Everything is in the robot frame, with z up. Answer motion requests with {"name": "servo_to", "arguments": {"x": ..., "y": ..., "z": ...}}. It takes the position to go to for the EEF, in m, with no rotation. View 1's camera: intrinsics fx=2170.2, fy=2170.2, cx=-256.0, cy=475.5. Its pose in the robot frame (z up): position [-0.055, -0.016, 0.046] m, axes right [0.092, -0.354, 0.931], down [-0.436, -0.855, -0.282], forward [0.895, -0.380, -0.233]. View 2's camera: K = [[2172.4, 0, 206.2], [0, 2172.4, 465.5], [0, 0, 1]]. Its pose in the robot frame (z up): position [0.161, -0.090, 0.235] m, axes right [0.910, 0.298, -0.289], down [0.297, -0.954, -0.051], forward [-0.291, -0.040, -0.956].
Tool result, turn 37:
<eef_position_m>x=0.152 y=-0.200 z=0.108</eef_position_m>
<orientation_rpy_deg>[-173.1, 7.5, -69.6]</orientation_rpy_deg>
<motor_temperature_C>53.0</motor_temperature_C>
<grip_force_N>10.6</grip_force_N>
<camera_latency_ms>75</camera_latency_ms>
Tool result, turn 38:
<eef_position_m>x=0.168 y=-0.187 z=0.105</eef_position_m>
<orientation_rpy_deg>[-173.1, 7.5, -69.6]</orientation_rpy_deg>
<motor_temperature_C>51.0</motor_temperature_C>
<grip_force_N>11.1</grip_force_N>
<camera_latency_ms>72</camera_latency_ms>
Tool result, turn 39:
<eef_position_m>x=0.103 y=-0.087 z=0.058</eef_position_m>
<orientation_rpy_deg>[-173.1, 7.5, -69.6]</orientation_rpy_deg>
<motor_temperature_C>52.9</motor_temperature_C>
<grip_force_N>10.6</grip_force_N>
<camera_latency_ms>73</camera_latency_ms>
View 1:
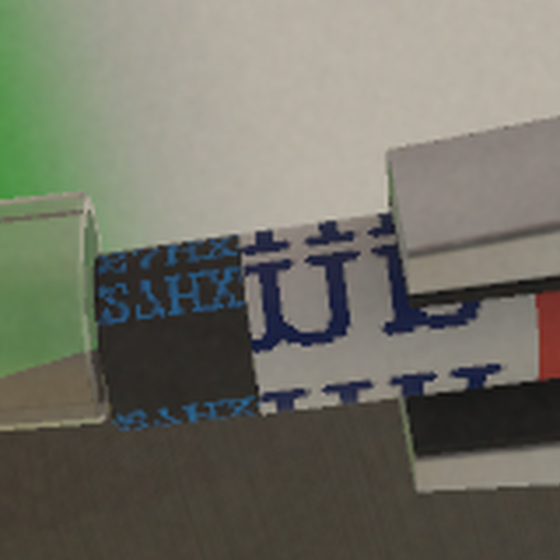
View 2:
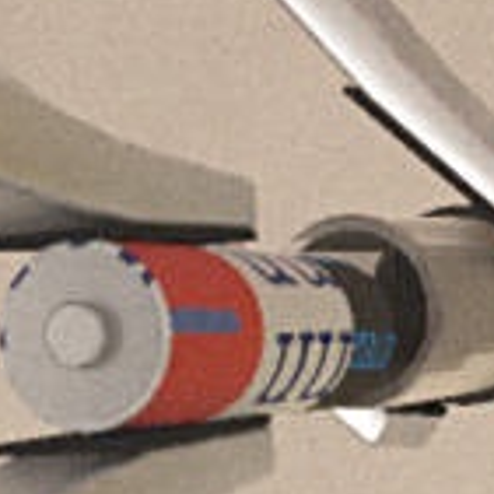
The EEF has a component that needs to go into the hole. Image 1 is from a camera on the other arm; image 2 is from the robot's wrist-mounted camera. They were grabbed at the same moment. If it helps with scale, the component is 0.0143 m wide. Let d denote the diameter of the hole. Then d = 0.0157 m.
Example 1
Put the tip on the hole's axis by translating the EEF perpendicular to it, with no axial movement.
{"name": "servo_to", "arguments": {"x": 0.105, "y": -0.085, "z": 0.059}}
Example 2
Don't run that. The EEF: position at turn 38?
x=0.168 y=-0.187 z=0.105
